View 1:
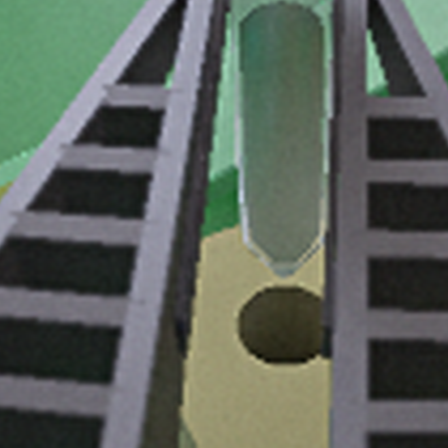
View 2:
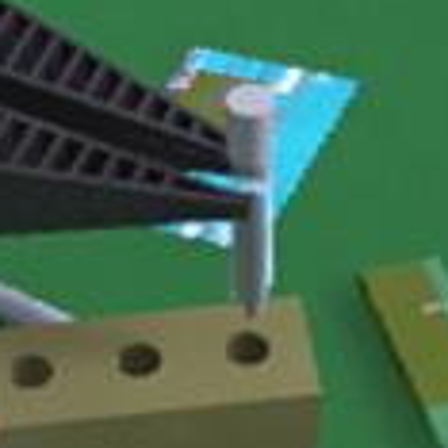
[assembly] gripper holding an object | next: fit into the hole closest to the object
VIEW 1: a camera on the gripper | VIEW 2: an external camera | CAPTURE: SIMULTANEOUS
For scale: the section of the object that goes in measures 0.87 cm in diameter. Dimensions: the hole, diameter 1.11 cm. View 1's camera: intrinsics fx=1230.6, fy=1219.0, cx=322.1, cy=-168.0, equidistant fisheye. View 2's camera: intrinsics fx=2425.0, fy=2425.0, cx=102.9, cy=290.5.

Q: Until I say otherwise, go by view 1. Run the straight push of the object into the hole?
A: Yes. It's lined up and straight, so guide it straight in.
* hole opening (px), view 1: [285, 325]
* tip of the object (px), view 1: [284, 269]
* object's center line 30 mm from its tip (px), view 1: [282, 91]
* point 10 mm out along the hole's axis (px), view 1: [285, 280]
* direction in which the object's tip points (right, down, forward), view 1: [-0.02, 0.80, 0.60]
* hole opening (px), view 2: [246, 348]
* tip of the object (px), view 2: [250, 317]
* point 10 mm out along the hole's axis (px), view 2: [246, 320]
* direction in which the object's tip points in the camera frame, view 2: [0.04, 0.69, 0.72]
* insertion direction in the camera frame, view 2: [0.04, 0.69, 0.72]
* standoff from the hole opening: 10.9 mm
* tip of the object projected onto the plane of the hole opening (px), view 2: [250, 349]
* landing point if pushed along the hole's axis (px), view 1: [285, 319]
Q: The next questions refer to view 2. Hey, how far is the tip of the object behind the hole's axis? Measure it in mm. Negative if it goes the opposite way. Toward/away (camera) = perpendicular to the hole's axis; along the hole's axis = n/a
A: -0.2
